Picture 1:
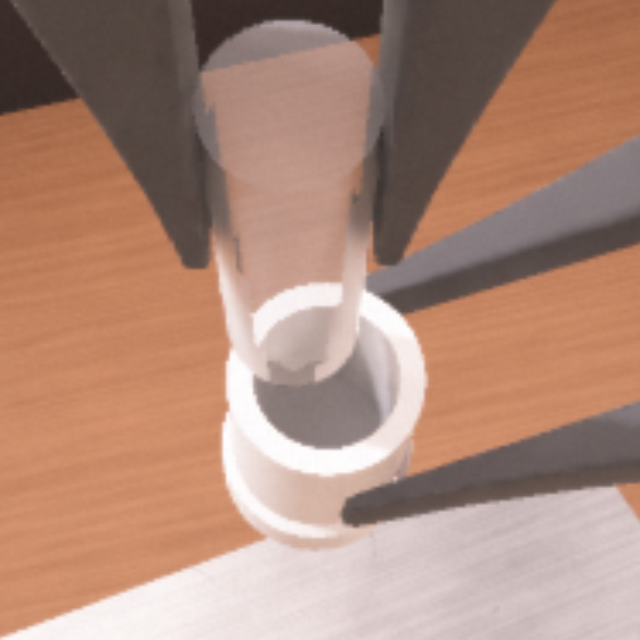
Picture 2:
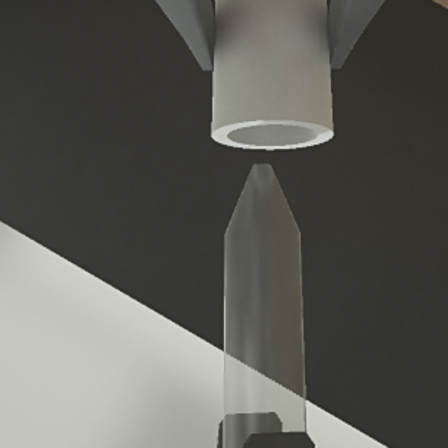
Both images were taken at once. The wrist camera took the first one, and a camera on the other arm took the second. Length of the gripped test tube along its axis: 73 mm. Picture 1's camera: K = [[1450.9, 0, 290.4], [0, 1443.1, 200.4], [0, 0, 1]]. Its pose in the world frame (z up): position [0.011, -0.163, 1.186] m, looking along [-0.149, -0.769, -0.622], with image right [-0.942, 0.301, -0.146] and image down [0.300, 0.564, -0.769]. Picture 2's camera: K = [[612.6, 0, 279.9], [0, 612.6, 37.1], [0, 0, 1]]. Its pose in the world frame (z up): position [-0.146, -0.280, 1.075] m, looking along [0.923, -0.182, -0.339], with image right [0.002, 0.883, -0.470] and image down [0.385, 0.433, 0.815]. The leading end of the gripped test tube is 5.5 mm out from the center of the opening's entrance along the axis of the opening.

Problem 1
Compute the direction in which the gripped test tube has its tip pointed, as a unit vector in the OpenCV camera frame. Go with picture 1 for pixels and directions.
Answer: [0.01, 0.39, 0.92]
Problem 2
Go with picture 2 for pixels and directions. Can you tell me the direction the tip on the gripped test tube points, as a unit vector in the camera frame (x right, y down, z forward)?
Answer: [-0.02, -0.93, 0.36]
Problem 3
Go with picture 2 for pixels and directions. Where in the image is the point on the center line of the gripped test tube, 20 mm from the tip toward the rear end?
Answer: (263, 262)
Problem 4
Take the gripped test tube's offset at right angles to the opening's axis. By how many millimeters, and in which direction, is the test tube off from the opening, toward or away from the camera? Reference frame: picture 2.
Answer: 3.9 mm away from the camera
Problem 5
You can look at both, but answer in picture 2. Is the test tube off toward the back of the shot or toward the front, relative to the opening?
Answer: Toward the back
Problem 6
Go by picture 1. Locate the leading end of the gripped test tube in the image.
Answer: (293, 356)
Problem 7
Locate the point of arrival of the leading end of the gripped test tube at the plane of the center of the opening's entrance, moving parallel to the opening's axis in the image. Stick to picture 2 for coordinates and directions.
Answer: (261, 140)
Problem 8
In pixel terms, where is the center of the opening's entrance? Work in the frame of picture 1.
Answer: (326, 376)
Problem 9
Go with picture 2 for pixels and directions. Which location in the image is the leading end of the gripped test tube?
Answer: (261, 165)
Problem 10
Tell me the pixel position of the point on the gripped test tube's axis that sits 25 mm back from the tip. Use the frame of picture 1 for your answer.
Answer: (292, 292)
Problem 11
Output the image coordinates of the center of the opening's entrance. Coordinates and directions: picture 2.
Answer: (272, 136)
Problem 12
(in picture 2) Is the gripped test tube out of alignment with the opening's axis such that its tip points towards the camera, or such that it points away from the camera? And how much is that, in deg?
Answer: 2° towards
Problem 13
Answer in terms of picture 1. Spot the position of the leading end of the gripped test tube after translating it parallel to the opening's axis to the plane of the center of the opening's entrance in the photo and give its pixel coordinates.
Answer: (292, 368)
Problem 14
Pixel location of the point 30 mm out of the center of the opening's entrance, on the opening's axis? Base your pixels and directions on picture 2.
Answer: (274, 285)
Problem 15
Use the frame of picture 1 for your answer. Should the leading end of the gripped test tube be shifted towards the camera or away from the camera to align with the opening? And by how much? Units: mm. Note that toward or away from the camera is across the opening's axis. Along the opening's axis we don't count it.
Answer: 0.6 mm towards
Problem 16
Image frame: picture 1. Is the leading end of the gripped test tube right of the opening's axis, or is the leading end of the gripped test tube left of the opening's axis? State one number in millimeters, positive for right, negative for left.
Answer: -4.5
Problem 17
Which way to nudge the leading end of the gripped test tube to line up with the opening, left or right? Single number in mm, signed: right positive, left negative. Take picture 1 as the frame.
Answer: 4.5
